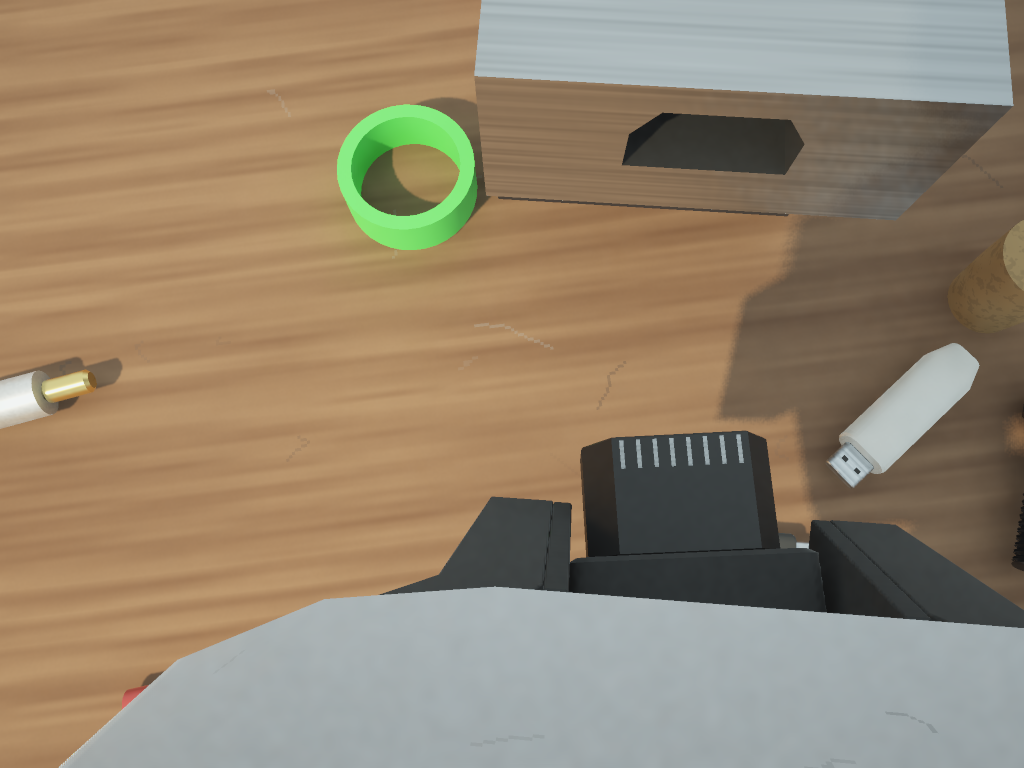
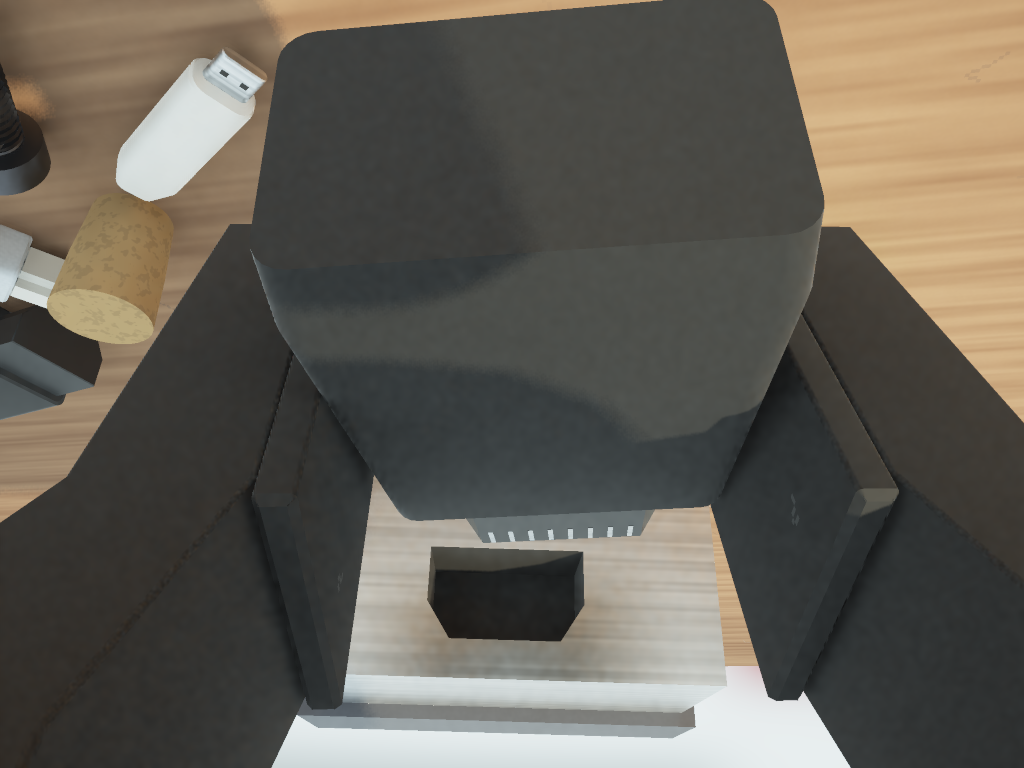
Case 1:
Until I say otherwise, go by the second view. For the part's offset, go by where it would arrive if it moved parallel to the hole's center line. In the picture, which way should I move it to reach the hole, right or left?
left
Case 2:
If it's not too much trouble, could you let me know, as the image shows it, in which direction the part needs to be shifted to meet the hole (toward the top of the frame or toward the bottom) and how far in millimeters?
Toward the bottom of the frame, 1.3 mm
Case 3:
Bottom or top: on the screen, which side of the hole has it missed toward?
top
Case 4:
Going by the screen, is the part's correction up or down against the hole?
The correction is down on the screen.
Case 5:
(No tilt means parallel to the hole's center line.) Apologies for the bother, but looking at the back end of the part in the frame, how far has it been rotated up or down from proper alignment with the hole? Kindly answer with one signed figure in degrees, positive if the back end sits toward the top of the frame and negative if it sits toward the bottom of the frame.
-2°
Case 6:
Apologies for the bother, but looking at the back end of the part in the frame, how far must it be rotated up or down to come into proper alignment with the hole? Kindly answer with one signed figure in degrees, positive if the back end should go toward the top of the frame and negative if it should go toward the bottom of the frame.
+2°
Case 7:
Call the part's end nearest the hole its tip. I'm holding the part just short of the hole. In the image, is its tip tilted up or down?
Up
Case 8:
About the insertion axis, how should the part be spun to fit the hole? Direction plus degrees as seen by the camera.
CW 3°
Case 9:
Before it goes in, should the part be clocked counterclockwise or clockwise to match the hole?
clockwise
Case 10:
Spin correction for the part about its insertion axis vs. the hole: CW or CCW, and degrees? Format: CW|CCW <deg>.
CW 3
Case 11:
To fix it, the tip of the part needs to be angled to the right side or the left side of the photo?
It needs to be angled to the left side.
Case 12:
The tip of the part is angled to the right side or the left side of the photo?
It is angled to the right side.
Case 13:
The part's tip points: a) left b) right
b
